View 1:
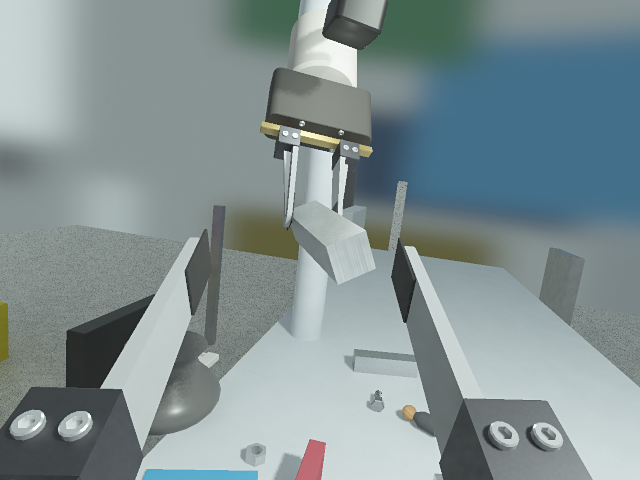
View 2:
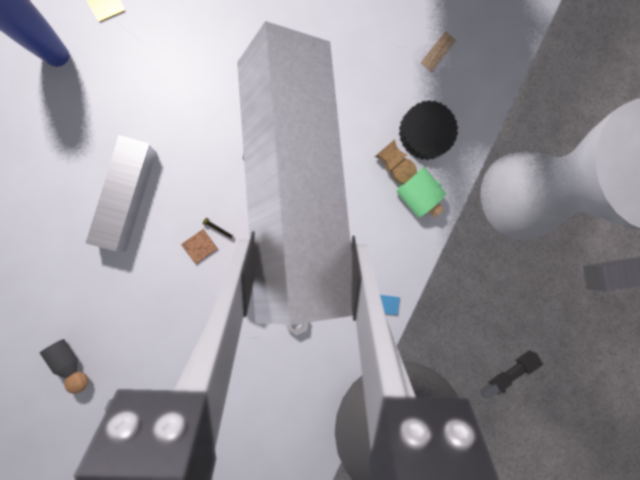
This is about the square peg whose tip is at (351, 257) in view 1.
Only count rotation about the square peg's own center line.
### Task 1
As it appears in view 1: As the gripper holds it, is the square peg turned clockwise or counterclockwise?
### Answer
counterclockwise
